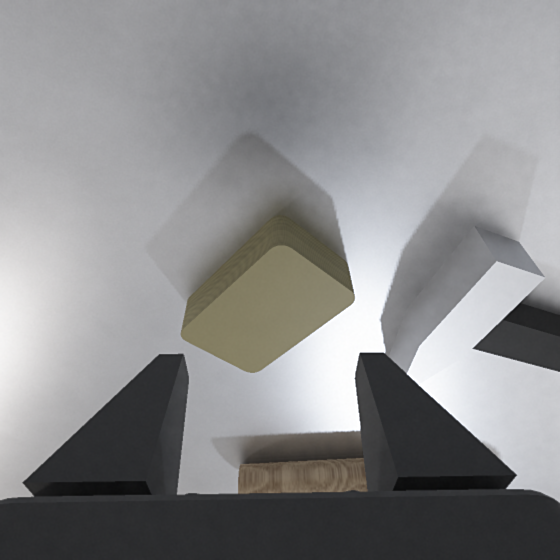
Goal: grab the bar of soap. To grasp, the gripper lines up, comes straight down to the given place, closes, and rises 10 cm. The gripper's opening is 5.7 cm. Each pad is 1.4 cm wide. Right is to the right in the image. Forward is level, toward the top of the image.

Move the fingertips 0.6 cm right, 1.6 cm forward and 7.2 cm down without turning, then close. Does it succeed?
No

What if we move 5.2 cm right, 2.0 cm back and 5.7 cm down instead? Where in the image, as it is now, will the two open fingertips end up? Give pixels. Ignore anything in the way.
[322, 292] and [443, 291]

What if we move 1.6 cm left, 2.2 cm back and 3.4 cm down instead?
[167, 333] and [301, 332]
